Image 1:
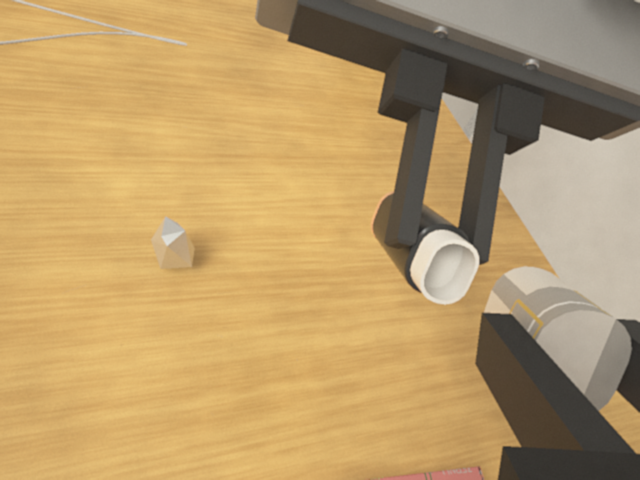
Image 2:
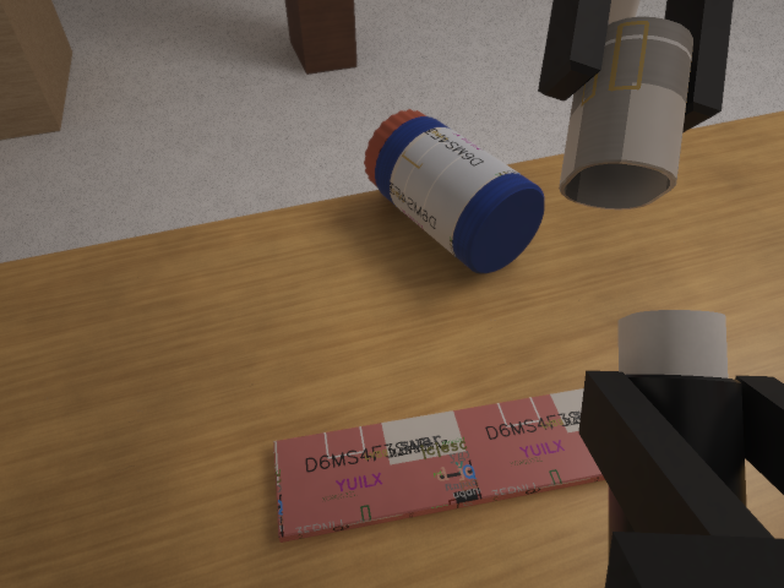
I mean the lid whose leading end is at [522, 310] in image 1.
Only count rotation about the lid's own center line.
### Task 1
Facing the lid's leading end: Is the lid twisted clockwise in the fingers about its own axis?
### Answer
no
